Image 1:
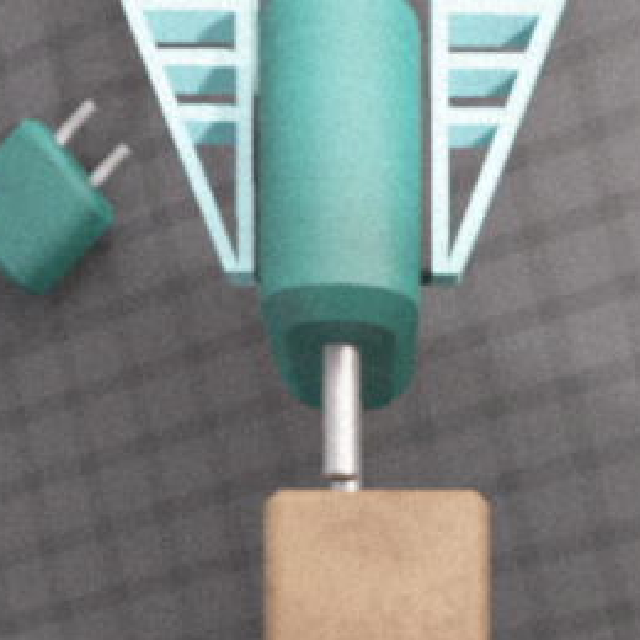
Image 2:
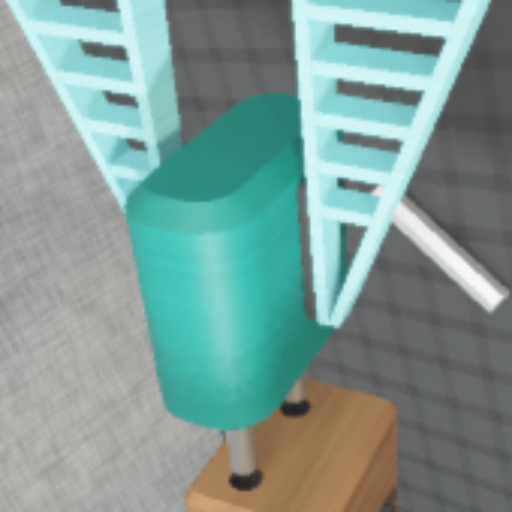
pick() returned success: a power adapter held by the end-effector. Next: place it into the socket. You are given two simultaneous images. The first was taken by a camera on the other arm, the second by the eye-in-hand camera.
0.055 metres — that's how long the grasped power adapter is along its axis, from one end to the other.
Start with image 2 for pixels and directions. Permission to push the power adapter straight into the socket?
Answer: Yes. It's lined up and straight, so slide it straight in.
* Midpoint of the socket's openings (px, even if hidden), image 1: [344, 516]
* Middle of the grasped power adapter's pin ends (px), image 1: [344, 496]
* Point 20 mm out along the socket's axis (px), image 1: [343, 364]
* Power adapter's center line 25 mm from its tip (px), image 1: [343, 306]
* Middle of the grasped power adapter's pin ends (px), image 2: [270, 430]
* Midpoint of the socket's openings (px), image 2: [272, 441]
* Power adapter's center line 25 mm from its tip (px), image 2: [258, 316]
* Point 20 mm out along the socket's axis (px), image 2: [262, 353]
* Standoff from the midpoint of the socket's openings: 2.6 mm
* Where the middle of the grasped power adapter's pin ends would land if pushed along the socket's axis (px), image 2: [272, 441]
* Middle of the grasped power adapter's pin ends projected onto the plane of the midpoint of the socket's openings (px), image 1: [344, 516]
